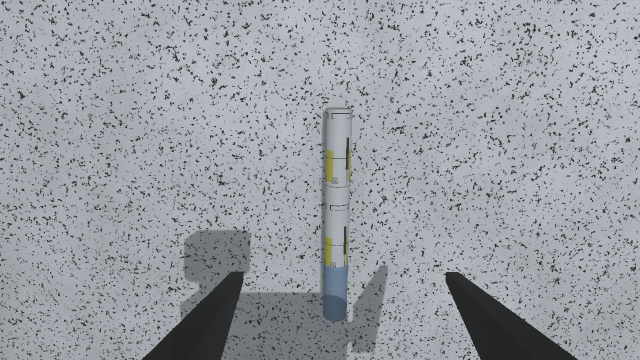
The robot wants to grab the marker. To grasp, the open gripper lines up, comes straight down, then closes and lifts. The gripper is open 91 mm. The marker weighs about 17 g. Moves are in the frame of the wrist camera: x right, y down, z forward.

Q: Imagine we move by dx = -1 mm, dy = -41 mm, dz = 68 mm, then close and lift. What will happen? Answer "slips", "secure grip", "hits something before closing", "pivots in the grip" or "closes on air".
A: secure grip

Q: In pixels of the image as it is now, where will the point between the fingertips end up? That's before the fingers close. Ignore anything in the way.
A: (336, 183)
